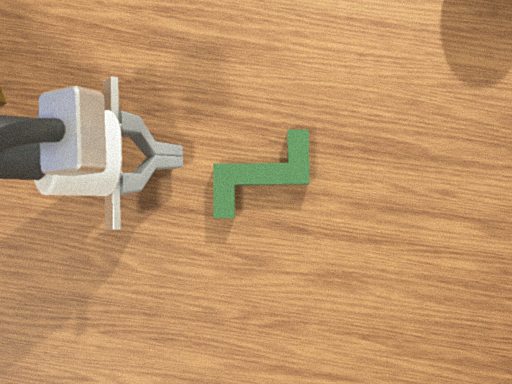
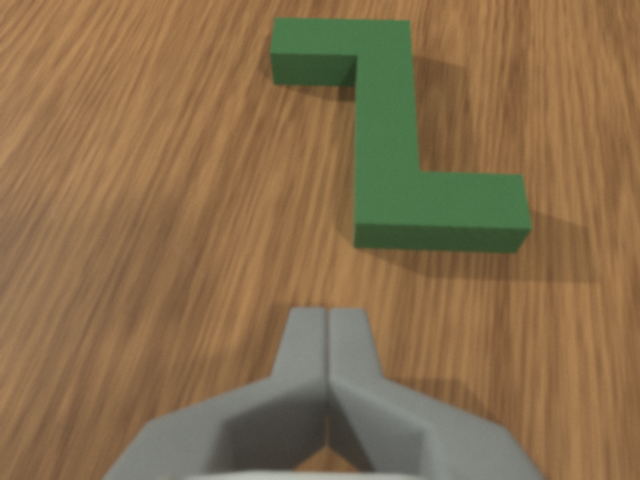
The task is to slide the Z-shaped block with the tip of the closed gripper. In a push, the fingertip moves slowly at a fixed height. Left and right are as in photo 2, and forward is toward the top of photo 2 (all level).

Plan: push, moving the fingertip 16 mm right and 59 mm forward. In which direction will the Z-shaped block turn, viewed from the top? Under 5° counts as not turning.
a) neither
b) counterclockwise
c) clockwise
a

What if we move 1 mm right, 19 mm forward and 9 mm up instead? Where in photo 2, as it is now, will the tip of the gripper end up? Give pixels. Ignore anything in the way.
(332, 247)
